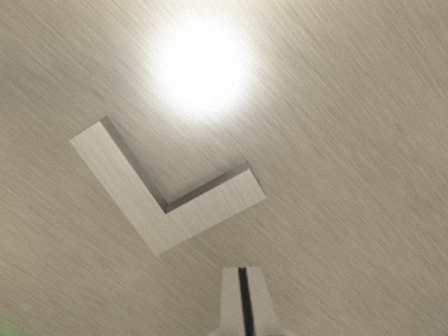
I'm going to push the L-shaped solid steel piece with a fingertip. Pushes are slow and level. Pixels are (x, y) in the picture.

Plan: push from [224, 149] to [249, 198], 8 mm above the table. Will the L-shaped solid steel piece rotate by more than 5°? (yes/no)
yes

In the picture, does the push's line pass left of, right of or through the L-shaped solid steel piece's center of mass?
Right of it

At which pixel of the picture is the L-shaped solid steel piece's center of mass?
[166, 193]
